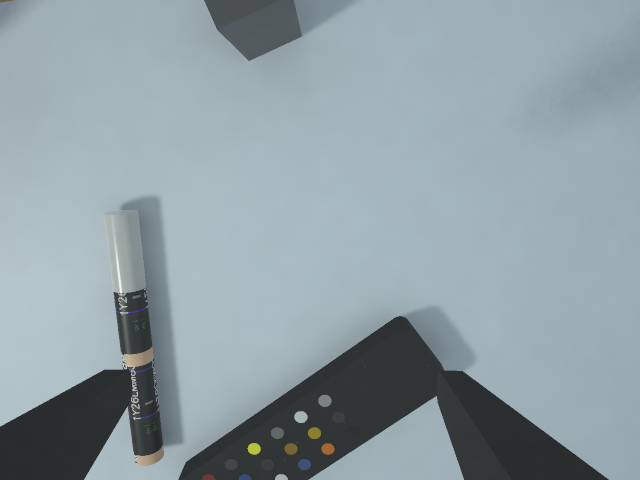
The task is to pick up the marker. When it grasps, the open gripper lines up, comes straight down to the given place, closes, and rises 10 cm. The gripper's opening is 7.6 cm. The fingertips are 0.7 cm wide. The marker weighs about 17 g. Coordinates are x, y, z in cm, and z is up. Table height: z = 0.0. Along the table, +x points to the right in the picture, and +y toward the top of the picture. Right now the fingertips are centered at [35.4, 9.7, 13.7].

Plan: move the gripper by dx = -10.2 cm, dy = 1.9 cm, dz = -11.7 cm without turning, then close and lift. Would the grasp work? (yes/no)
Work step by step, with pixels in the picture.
Open fingertips: [13, 224] and [169, 224]
Their height above the table: 2.0 cm
Way in: clear.
Between the pads: nothing. They close 0.4 cm short of it.
Answer: no

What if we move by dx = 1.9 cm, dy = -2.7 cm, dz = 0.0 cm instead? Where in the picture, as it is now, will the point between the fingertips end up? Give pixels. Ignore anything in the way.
[358, 477]

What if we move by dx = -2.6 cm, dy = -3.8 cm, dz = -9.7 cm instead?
[247, 353]

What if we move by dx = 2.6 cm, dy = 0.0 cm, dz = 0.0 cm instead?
[390, 383]

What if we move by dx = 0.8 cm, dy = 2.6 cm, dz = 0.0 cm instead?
[317, 282]

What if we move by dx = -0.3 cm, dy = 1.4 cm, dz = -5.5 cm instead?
[286, 267]

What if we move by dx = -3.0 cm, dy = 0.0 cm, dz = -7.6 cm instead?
[226, 287]

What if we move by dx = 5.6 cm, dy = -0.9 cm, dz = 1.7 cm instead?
[535, 461]
